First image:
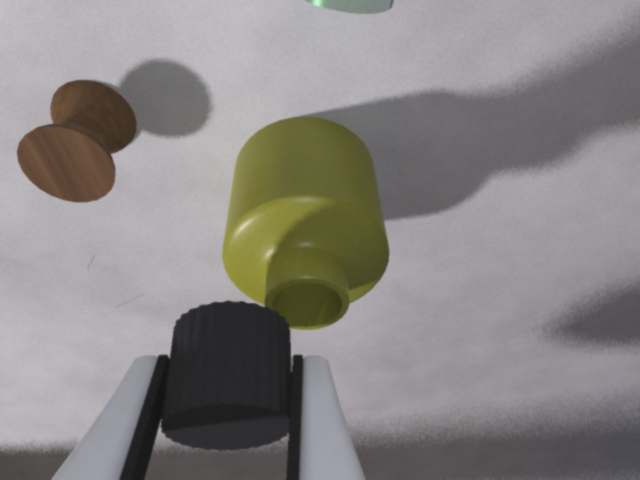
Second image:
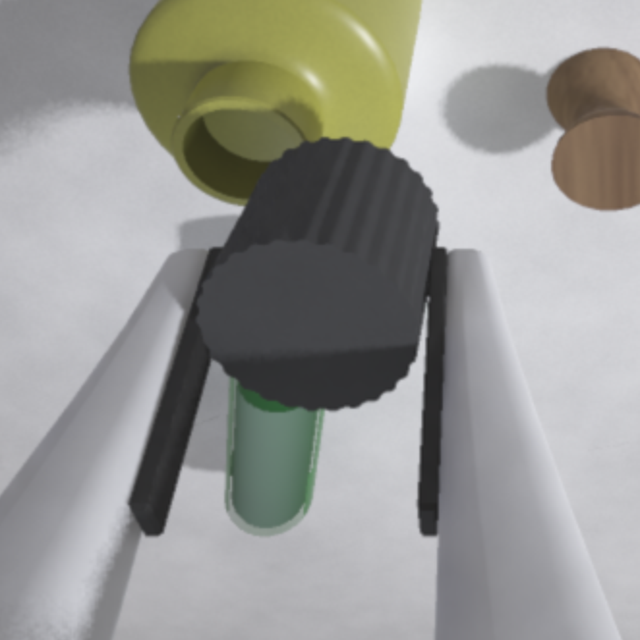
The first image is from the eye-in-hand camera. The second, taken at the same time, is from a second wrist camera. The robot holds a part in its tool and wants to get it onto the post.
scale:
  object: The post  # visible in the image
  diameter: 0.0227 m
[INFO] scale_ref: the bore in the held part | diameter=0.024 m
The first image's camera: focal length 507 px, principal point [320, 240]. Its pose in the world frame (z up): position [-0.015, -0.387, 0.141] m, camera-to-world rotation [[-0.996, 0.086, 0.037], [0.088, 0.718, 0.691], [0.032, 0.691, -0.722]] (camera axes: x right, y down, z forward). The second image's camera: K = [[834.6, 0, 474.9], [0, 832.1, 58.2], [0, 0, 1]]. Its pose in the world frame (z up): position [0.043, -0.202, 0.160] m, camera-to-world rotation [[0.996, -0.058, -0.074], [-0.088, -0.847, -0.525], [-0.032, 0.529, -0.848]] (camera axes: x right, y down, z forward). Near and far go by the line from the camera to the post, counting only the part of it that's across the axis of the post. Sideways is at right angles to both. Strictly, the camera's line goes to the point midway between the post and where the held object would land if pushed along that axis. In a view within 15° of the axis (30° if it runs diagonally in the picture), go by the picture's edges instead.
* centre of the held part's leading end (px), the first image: [232, 332]
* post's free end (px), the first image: [307, 305]
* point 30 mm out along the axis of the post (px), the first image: [308, 411]
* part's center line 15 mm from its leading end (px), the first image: [230, 390]
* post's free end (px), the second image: [241, 155]
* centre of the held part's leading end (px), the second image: [346, 216]
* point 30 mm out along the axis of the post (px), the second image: [178, 301]
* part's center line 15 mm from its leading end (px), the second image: [323, 283]
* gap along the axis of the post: 10.2 mm
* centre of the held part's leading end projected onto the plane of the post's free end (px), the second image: [357, 173]
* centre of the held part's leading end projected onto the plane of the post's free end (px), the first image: [236, 299]
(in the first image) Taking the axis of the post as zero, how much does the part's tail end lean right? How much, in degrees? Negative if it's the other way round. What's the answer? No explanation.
+3
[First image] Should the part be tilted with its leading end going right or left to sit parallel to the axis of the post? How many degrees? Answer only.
right, 3 degrees
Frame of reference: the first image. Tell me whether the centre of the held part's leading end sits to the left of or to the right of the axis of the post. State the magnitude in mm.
left, 18.6 mm
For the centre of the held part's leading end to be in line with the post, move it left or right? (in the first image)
right
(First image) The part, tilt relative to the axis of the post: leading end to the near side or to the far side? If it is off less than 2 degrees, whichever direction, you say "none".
near side
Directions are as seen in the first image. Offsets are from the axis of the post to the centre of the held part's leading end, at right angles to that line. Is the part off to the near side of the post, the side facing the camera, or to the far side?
near
